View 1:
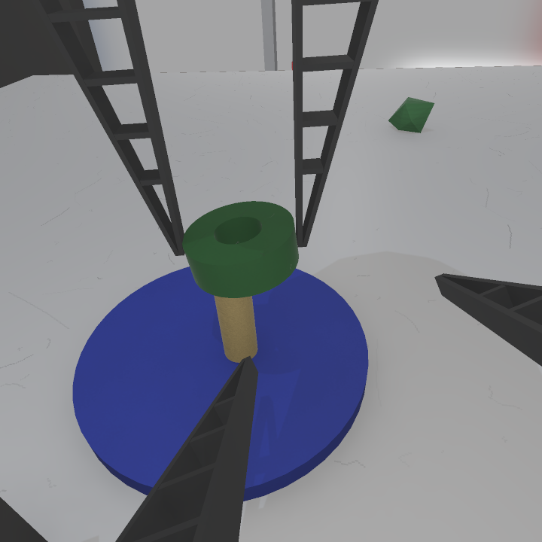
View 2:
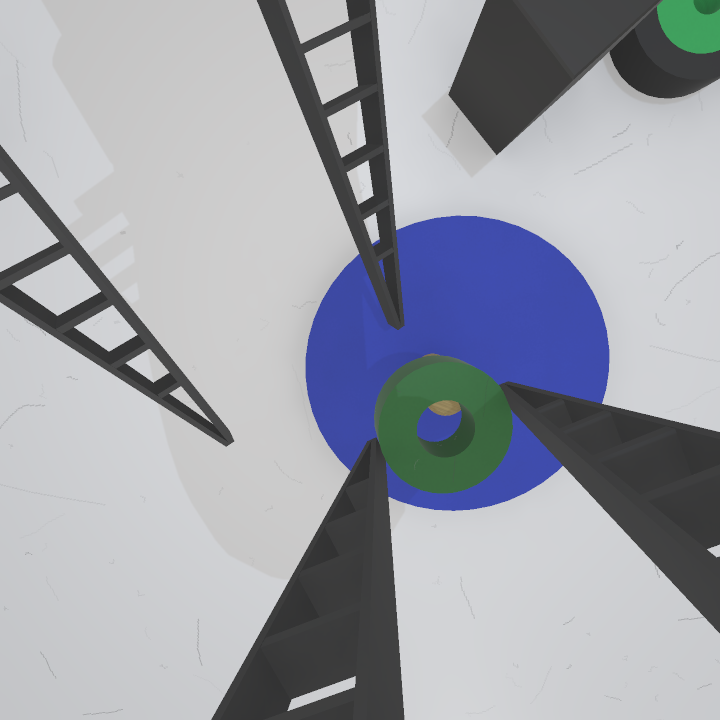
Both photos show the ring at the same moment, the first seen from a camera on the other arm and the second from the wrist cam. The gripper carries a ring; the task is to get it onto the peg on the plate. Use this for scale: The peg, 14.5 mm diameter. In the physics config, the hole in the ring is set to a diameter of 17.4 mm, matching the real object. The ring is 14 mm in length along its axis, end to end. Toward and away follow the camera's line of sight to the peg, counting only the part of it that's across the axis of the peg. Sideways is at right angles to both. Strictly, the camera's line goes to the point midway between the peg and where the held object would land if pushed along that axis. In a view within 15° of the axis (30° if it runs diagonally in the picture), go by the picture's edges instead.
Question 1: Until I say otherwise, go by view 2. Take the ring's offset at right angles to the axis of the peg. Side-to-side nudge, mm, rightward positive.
6.2 mm

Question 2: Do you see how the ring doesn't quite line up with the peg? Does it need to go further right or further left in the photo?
It needs to go further right.

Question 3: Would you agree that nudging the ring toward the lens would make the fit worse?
No

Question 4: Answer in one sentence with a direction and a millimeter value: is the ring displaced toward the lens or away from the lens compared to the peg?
It is displaced 2.9 mm away from the lens.

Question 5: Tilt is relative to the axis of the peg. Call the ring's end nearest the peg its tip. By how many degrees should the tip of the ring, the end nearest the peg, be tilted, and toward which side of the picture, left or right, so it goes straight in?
6.0° to the right

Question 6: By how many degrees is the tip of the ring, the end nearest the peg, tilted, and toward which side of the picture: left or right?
6.0° to the left

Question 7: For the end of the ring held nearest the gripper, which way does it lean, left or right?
right
